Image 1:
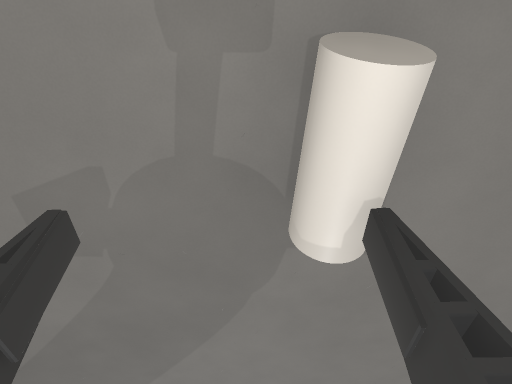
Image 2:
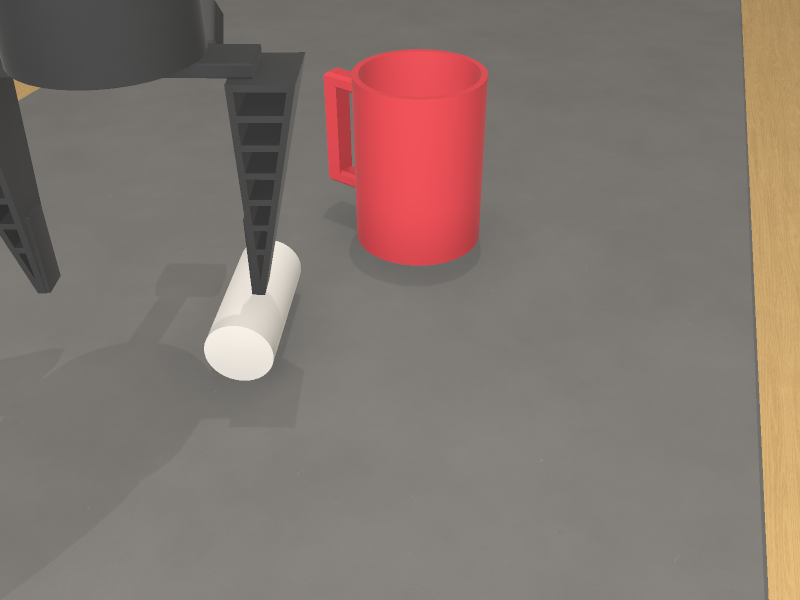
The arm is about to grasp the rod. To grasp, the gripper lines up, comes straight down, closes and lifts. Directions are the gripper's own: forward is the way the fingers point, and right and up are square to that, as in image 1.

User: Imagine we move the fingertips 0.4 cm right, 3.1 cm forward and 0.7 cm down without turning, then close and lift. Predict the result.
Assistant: A finger hits the rod on the way in.

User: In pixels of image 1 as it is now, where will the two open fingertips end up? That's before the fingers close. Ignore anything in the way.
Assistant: (118, 185) and (351, 184)
